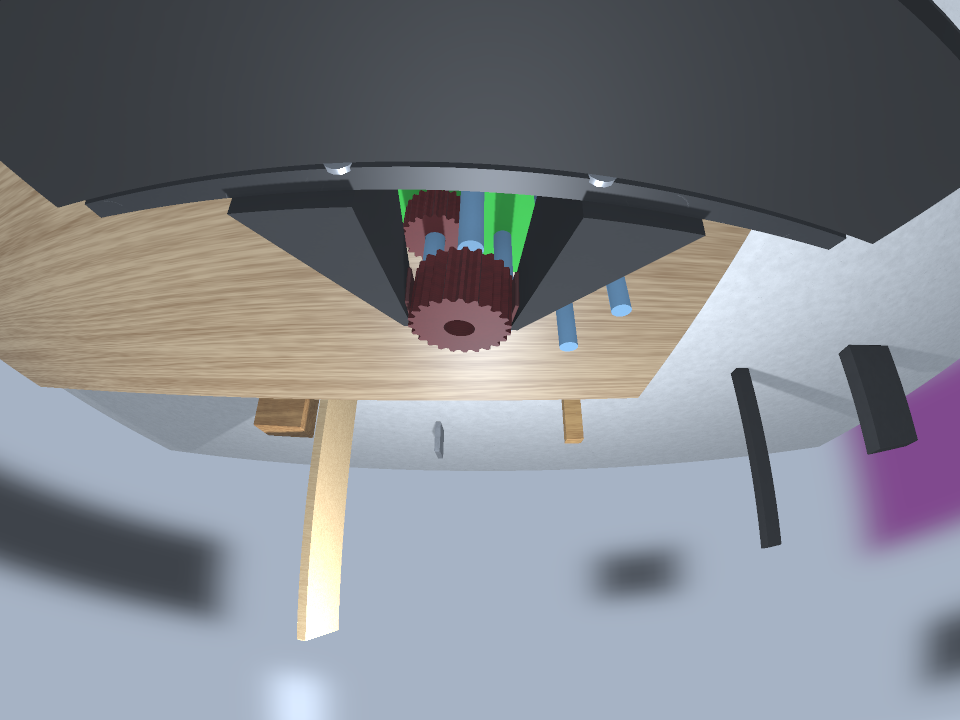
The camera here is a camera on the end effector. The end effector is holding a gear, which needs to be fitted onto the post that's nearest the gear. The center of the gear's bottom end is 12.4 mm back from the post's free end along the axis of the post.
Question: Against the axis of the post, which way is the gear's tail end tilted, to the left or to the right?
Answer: Left
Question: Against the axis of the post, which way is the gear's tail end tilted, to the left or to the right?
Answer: Left
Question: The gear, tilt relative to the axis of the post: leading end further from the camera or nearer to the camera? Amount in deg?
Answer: Nearer, 1.4 deg
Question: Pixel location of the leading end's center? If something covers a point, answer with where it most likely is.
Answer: (464, 278)
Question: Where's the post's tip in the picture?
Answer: (470, 249)
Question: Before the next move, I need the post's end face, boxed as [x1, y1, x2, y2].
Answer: [457, 240, 483, 258]
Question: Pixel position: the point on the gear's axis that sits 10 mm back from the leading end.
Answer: (461, 304)
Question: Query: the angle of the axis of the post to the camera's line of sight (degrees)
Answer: 47.2 deg
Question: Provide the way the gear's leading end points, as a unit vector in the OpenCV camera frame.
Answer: [0.06, -0.89, 0.45]
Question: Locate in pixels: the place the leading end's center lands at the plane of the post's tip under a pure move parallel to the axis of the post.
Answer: (465, 249)
